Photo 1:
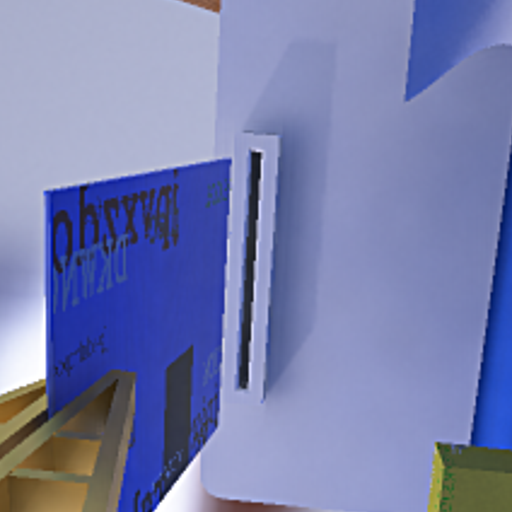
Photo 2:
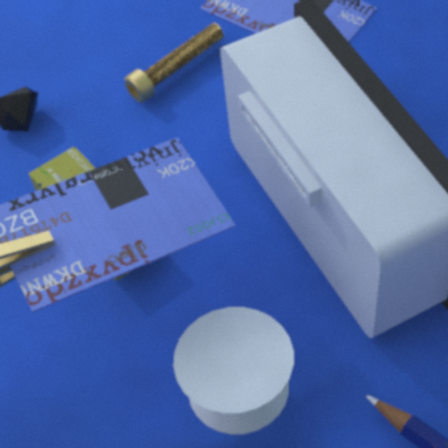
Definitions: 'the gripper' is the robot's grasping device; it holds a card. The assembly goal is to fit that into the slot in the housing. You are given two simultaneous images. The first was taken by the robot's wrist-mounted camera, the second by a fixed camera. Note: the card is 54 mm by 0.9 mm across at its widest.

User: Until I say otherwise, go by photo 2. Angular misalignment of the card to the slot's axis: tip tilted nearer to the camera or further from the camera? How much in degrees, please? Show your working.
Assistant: If it were straight, the card would be seen about 78° from end-on
It's seen about 76° from end-on
Its tail end leans 78 - 76 = 2° nearer to the camera, so its tip points further from the camera
Answer: Further, 2°
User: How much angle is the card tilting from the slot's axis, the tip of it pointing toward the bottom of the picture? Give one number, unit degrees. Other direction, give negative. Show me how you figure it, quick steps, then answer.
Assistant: Tip at (205,180)
50 mm back along its center line: (93,225)
If it were straight, that would be at (95,229)
The difference has a component of 3.9 px toward the top of the picture
At about 2.53 px/mm, that's 3.9 / 2.53 = 1.5 mm
Its tail end leans asin(1.5 / 50) = 2° that way, so its tip points toward the bottom of the picture
Answer: 2
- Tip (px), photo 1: (222,297)
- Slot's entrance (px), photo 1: (249,275)
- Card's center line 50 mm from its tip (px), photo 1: (146,358)
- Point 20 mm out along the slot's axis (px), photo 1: (234,289)
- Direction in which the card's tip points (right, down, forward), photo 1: [0.09, -0.31, 0.95]
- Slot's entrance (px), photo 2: (272,150)
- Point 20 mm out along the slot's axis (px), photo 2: (231,168)
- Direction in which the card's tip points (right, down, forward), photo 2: [0.86, -0.41, 0.31]
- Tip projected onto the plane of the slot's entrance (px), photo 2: (273,150)
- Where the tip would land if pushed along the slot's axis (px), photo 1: (248,272)
